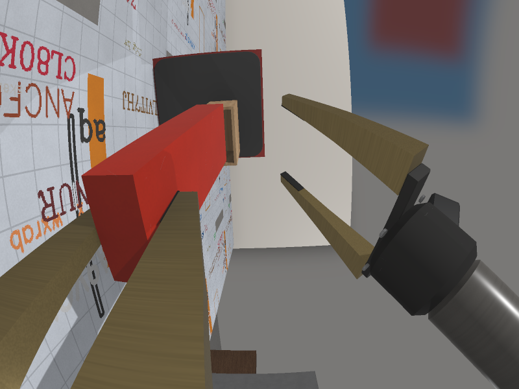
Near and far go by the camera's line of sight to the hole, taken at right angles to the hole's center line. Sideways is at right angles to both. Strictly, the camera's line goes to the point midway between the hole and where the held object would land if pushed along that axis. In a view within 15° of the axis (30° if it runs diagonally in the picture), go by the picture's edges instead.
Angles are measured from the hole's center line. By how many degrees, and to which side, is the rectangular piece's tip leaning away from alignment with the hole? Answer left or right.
3.8 degrees, right
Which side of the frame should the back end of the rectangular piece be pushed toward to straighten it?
Right
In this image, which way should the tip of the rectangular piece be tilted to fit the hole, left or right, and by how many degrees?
Left, 3.8 degrees
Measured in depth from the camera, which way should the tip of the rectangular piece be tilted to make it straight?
Away from the camera
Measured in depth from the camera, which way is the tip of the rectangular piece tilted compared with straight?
Toward the camera
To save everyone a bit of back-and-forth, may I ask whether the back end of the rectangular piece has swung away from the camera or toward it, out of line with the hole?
Away
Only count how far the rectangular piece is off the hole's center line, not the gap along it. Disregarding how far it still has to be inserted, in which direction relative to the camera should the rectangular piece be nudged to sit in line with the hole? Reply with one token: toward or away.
away
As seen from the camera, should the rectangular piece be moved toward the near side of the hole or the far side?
far
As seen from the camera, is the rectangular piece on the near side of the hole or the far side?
near
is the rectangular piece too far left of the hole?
yes
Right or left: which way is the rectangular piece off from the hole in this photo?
It's off to the left.
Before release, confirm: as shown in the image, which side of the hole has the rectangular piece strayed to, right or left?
Left
